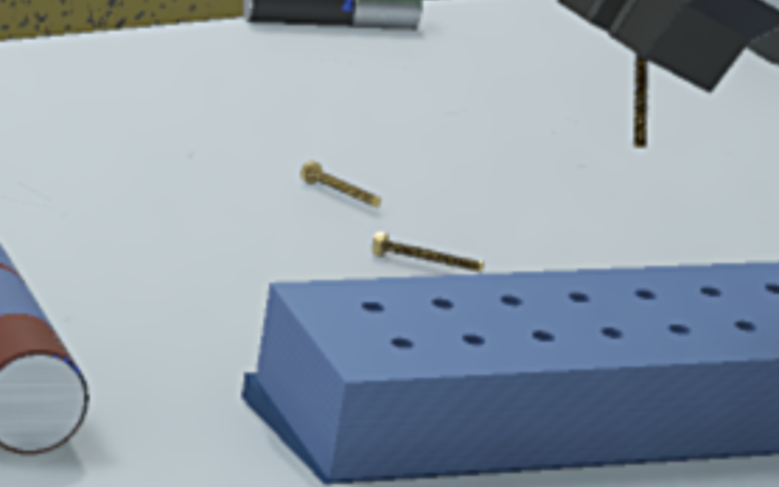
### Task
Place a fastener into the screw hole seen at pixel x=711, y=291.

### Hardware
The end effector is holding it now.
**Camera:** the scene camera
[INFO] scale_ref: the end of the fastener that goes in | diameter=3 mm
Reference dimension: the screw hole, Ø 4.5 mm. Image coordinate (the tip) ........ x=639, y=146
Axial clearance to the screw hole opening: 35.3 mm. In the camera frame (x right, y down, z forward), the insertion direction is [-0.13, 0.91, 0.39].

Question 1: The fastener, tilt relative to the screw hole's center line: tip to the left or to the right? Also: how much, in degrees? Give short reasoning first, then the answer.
Tip at x=639, y=146
10 mm back along its center line: x=640, y=97
If it were straight, that would be at x=649, y=99
The difference has a component of 8.6 px to the left
At about 5.24 px/mm, that's 8.6 / 5.24 = 1.6 mm
Its back end leans asin(1.6 / 10) = 9° that way, so its tip points to the right
Final answer: right, 9°
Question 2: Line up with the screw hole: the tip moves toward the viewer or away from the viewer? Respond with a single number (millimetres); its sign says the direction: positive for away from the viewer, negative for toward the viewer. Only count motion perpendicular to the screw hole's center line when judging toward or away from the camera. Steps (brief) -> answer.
Tip at x=639, y=146, screw hole at x=711, y=291
Gap along the axis ≈ 35.3 mm
Pushed straight in, it lands at x=607, y=308
Its miss has a component of 37.4 px toward the viewer
Scale that way ≈ 2.11 px/mm
Offset = 37.4 / 2.11 = 17.7 mm
Final answer: 17.7
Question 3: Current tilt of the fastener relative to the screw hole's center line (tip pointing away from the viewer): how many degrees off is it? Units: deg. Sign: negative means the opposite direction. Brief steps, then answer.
Tip at x=639, y=146
10 mm back along its center line: x=640, y=97
If it were straight, that would be at x=649, y=99
The difference has a component of 0.9 px away from the viewer
At about 1.91 px/mm, that's 0.9 / 1.91 = 0.5 mm
Its back end leans asin(0.5 / 10) = 3° that way, so its tip points toward the viewer
Final answer: -3
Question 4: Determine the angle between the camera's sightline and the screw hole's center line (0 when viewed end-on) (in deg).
65°
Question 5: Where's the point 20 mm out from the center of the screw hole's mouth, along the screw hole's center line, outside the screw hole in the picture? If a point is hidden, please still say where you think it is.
x=730, y=202
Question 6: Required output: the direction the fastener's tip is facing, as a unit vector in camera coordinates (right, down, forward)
[0.02, 0.95, 0.31]
